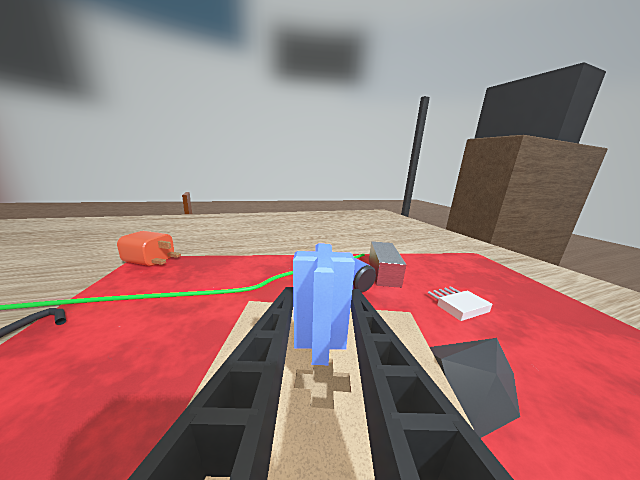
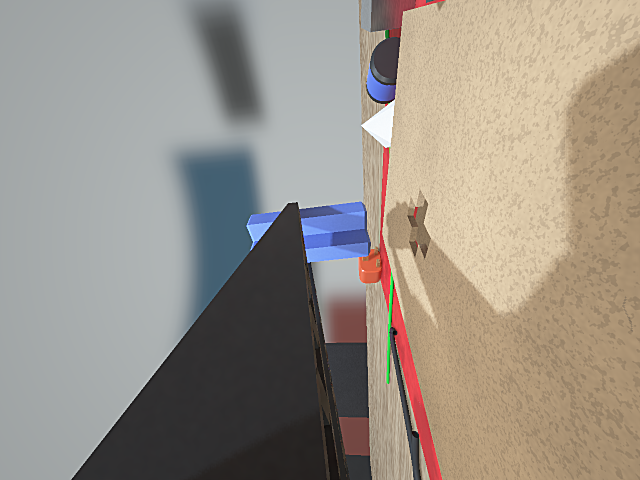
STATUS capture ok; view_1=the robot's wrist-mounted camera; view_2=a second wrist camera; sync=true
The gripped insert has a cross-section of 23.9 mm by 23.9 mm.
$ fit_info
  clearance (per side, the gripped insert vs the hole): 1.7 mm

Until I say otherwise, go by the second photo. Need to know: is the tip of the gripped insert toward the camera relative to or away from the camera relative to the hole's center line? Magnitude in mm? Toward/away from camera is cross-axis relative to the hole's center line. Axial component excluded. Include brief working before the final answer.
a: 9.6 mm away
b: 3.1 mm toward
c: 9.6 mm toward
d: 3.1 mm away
The second photo: tip at [365, 230], hole at [417, 225]
The first photo: tip at [320, 344], hole at [322, 380]
Let g be the gap along the axis, d the offset away from the second photo's camera, and s the offset downward in the second photo
s ≈ 0.7 mm
In the second photo it looks 20.0 mm out along the axis: 0.96 g + 0.3 d = 20.0
In the first photo it looks -2.6 mm across the axis (right is positive): -0.67 d - 0.74 s = -2.6
Solving: g = 19.9 mm, d = 3.1 mm
Answer: d
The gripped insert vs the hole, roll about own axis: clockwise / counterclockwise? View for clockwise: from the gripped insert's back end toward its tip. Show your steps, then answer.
Across its tip, its midline runs from [365, 208] to [365, 248]
Matched to the hole, that would run from [366, 208] to [365, 248]
So it's rolled about 2° counterclockwise
Answer: counterclockwise
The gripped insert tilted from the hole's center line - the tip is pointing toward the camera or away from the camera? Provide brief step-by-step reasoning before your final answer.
If it were straight, the gripped insert would be seen about 85° from end-on
It's seen about 82° from end-on
Its back end leans 85 - 82 = 3° toward the camera, so its tip points away from the camera
Answer: away
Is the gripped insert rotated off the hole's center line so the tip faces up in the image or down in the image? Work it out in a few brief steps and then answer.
Tip at [365, 230]
30 mm back along its center line: [296, 237]
If it were straight, that would be at [296, 234]
The difference has a component of 3.9 px down in the image
At about 2.31 px/mm, that's 3.9 / 2.31 = 1.7 mm
Its back end leans asin(1.7 / 30) = 3° that way, so its tip points up in the image
Answer: up
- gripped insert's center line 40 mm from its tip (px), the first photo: [323, 271]
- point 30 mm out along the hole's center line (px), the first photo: [326, 330]
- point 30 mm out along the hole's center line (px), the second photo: [342, 229]
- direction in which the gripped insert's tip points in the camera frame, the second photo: [0.99, -0.11, -0.07]
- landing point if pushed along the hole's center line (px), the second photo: [414, 227]
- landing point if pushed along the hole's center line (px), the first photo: [318, 376]
